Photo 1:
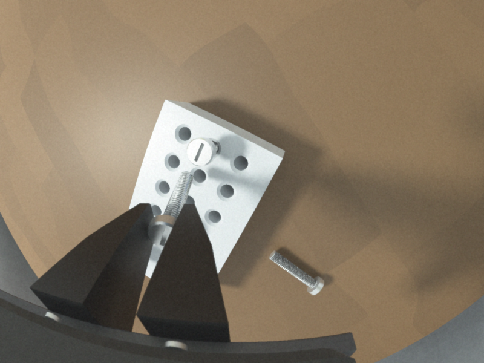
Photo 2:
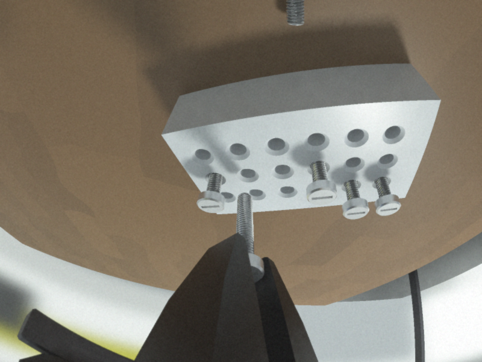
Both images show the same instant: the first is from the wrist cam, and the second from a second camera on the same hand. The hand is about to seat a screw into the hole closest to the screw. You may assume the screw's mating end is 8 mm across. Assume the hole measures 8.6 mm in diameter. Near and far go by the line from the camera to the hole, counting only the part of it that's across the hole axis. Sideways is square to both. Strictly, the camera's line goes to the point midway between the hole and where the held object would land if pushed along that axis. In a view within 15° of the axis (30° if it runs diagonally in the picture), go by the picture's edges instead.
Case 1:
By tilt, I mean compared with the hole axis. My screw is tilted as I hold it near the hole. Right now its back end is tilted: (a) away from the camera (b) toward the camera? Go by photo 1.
b

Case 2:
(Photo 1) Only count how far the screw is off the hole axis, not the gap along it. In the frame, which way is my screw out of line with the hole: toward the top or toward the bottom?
top

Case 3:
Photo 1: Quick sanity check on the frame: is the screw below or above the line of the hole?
Above

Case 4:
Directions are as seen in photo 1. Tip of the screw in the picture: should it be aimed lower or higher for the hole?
lower

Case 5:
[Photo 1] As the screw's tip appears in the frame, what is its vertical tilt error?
Tip tilted up

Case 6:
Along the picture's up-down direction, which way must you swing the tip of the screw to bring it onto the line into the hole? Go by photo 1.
Downward
